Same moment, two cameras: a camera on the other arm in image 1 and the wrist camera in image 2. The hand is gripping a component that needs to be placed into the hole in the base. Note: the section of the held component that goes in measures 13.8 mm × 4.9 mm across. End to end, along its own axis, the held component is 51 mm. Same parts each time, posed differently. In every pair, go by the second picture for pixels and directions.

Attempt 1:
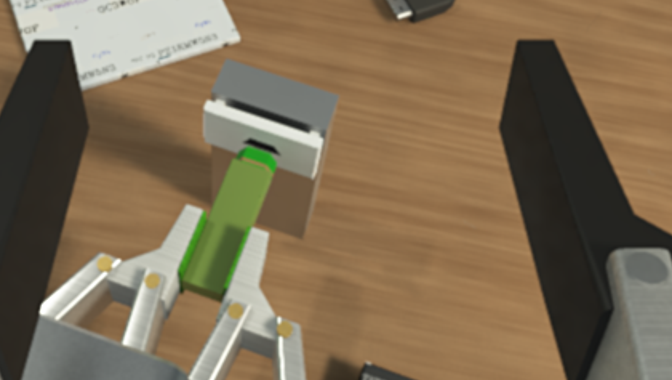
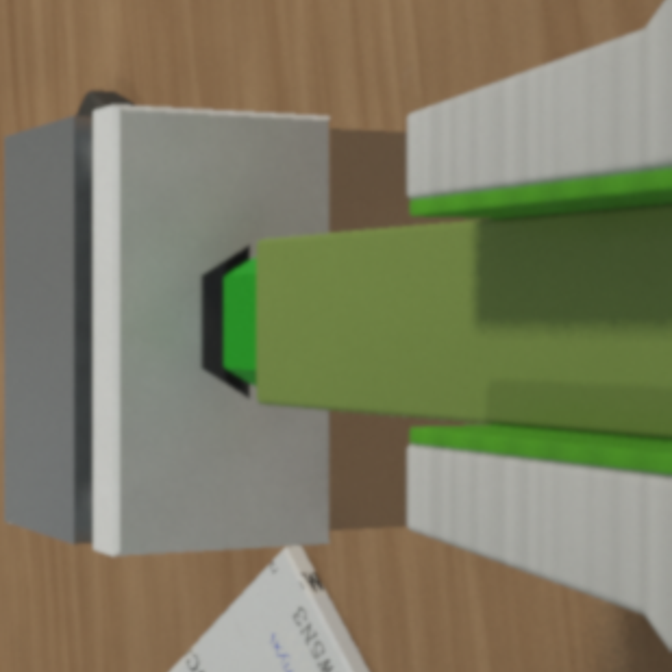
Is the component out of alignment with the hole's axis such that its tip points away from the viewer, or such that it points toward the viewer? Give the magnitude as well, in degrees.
0°
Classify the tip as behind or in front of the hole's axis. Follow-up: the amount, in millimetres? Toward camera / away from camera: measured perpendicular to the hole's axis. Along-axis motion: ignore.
0 mm
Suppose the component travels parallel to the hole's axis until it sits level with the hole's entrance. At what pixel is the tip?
[225, 321]
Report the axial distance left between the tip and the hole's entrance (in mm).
3

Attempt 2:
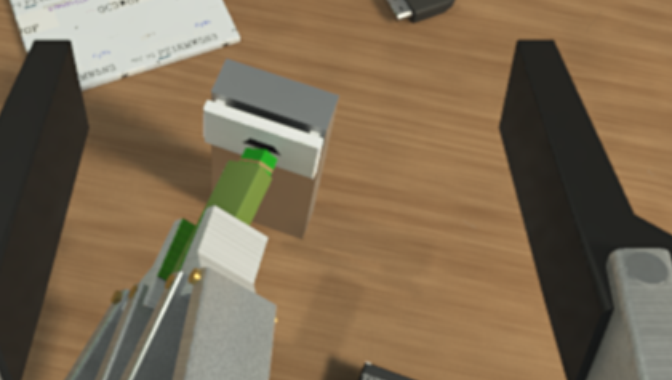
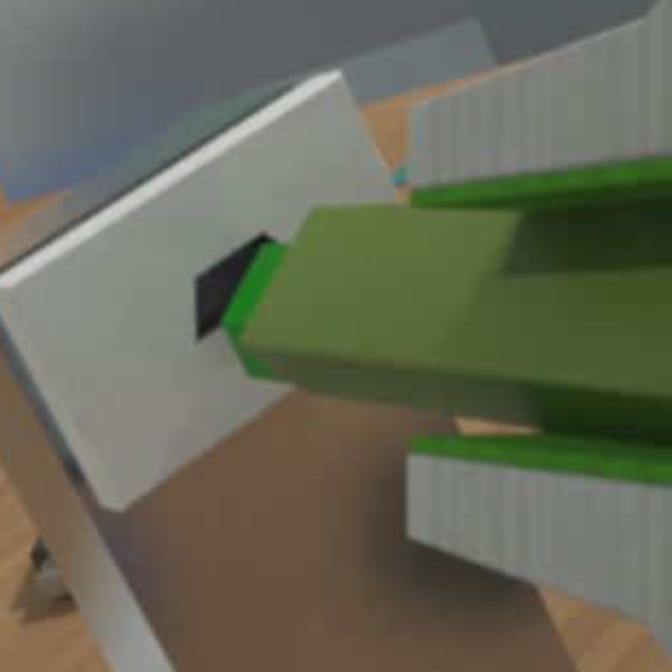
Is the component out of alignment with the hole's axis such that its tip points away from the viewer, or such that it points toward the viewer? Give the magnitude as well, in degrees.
3° away
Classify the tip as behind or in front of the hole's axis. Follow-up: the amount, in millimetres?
0 mm
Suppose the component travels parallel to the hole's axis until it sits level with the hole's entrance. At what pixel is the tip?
[247, 297]
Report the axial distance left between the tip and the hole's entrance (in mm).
2

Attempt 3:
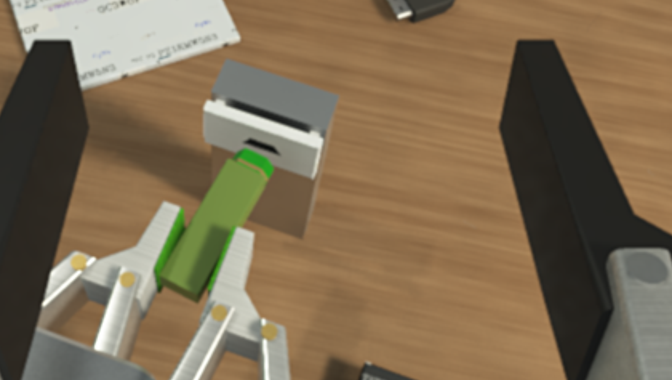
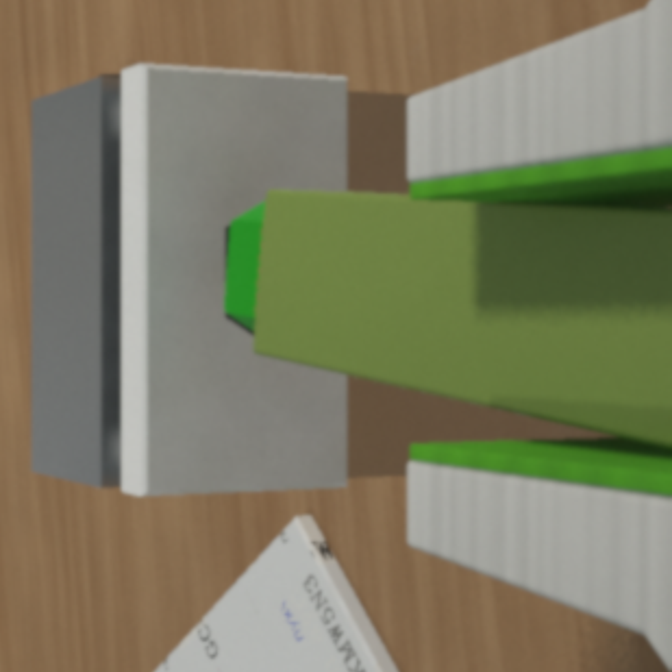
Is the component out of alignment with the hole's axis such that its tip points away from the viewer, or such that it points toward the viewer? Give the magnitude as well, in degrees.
1° away
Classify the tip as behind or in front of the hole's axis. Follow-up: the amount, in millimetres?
5 mm in front
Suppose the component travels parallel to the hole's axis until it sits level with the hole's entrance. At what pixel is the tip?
[202, 268]
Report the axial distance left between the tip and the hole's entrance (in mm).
7

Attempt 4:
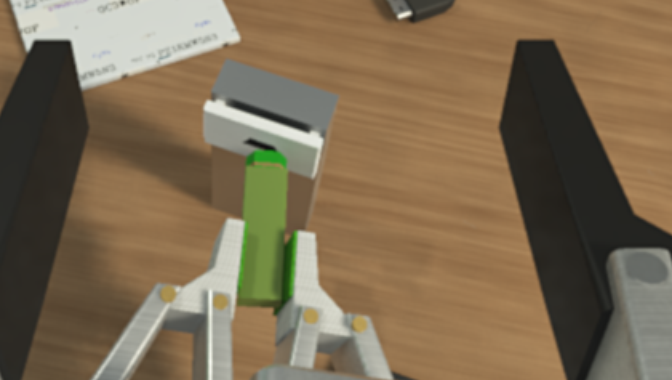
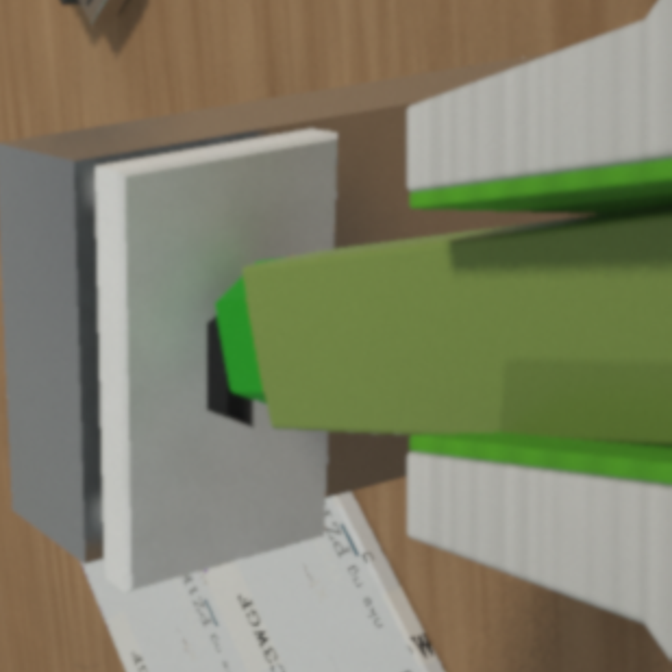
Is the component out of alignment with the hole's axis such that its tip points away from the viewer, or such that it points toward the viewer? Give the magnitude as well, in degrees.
8° away
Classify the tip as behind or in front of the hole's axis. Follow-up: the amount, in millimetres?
2 mm in front
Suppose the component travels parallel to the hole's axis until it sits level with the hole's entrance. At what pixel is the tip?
[225, 334]
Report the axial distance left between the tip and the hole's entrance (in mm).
3
